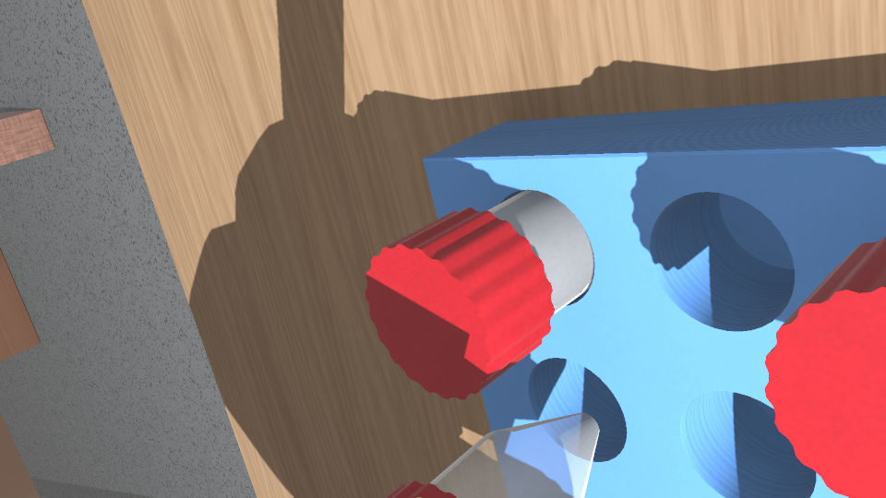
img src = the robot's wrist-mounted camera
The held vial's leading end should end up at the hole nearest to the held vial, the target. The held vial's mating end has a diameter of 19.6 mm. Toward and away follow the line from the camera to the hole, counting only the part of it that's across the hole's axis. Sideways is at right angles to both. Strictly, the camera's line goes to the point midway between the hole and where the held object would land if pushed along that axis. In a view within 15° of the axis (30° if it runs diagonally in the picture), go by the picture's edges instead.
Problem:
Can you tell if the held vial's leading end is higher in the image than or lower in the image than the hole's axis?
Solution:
Lower

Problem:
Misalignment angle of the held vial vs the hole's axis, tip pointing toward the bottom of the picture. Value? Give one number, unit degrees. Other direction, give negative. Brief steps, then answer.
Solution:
Tip at (586, 425)
20 mm back along its center line: (516, 493)
If it were straight, that would be at (513, 492)
The difference has a component of 2.9 px toward the bottom of the picture
At about 6.76 px/mm, that's 2.9 / 6.76 = 0.4 mm
Its back end leans asin(0.4 / 20) = 1° that way, so its tip points toward the top of the picture
=> -1

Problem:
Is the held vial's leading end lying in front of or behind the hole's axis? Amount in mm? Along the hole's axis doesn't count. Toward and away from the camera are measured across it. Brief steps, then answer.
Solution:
Tip at (586, 425), hole at (575, 410)
Gap along the axis ≈ 2.7 mm
Pushed straight in, it lands at (595, 417)
Its miss has a component of 10.5 px toward the viewer
Scale that way ≈ 3.73 px/mm
Offset = 10.5 / 3.73 = 2.8 mm
=> In front, 2.8 mm
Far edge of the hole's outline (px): (548, 434)
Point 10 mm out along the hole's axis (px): (541, 440)
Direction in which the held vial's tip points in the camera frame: [0.65, -0.38, 0.65]
